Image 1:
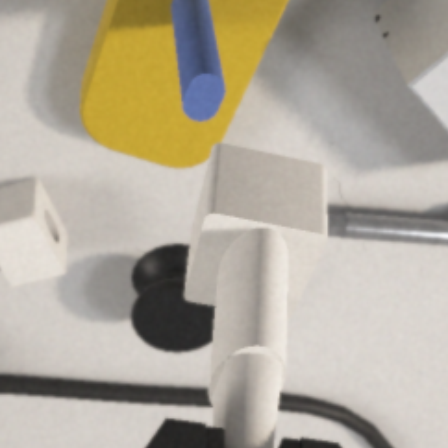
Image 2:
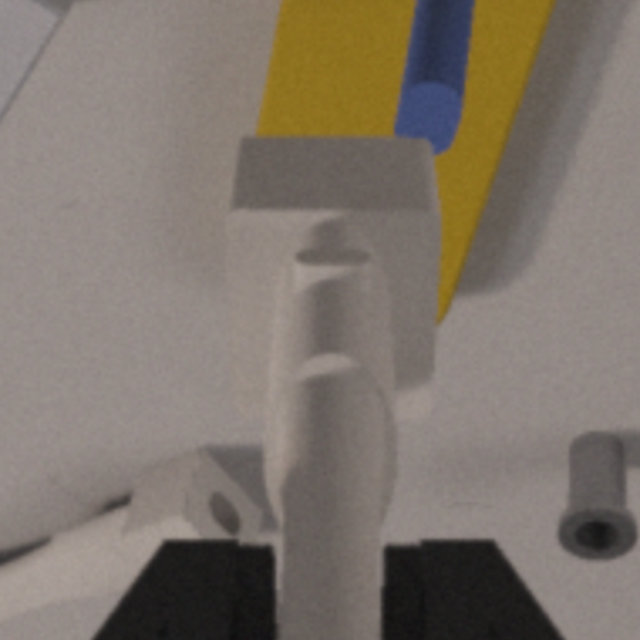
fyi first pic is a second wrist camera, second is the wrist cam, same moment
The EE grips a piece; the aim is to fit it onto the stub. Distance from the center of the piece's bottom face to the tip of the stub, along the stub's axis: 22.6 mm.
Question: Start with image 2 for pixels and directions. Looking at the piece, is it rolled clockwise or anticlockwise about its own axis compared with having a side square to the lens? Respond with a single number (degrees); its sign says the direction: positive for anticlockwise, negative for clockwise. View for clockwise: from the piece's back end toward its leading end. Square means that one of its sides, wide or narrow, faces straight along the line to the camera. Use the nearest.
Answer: 0.0
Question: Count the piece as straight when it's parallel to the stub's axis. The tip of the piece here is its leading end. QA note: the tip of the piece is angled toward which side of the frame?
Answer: Left
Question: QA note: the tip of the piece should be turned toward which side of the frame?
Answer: Right
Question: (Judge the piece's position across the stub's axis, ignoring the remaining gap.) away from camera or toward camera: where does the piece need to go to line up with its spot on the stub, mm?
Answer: away from camera, 2 mm
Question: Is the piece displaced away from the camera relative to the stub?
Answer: No
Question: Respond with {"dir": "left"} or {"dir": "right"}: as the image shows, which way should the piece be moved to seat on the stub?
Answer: {"dir": "right"}
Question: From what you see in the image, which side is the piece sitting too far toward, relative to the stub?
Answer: The left
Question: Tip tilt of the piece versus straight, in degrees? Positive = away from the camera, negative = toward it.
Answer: +10.8°
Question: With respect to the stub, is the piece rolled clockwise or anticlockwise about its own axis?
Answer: anticlockwise
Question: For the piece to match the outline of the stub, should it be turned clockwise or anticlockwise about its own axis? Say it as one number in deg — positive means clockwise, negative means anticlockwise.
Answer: 11.5
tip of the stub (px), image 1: [203, 98]
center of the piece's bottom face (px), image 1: [255, 199]
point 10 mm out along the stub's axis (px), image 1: [208, 131]
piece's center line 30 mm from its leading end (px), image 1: [246, 371]
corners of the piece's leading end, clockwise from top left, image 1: [213, 139], [328, 163], [291, 251], [190, 232]
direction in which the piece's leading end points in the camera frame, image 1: [0.04, -0.83, 0.56]
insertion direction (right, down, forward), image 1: [-0.12, -0.74, 0.66]
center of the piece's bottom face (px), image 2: [333, 237]
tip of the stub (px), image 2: [428, 120]
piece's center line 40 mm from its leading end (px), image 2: [330, 540]
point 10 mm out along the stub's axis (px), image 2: [419, 180]
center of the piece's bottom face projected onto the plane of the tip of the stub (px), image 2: [362, 92]
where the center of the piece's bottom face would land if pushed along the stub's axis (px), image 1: [238, 117]
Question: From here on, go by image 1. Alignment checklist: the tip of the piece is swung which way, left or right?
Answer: right
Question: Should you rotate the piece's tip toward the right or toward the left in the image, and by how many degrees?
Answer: Toward the left, 10.0°
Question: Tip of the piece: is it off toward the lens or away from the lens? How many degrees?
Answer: Toward the lens, 7.0°
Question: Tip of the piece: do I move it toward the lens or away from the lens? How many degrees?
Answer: Away from the lens, 7.0°
